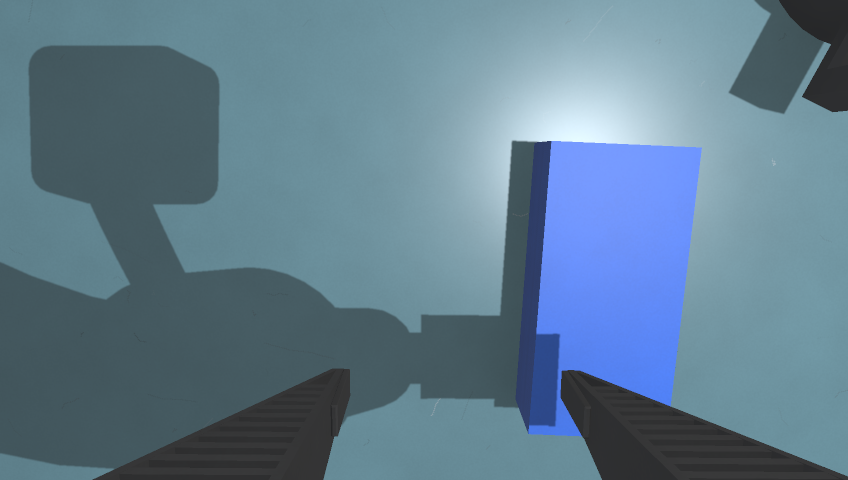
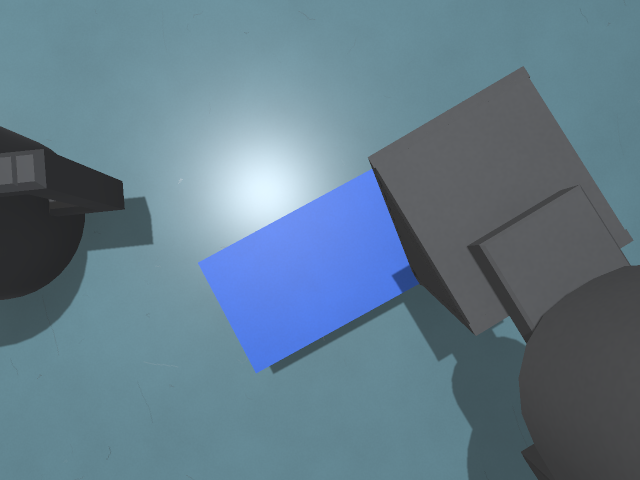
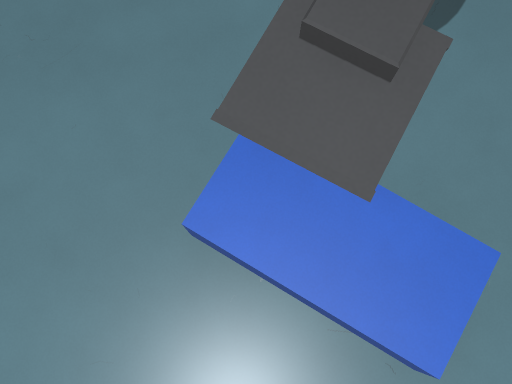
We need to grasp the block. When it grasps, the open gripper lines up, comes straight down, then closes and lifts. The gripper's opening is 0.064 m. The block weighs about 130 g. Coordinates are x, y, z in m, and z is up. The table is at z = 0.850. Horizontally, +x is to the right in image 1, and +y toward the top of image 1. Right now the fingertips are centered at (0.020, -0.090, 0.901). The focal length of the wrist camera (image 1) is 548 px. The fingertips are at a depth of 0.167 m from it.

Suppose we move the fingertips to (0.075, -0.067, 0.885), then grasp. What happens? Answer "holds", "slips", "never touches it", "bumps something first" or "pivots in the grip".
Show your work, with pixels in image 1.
Open fingertips: (525, 296) and (721, 297)
Their height above the table: 0.035 m
Way in: clear.
Between the pads: nothing. They close 0.007 m short of it.
Answer: never touches it
